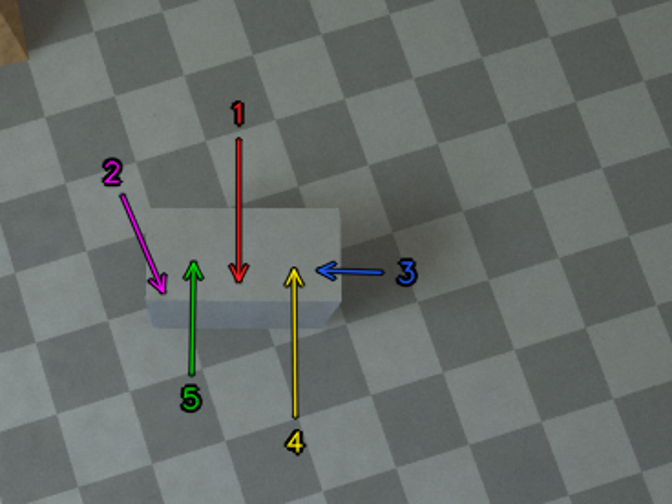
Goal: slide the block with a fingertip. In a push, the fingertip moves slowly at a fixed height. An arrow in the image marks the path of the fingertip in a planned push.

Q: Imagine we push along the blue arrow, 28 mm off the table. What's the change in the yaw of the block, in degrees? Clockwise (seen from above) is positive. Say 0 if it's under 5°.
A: 0
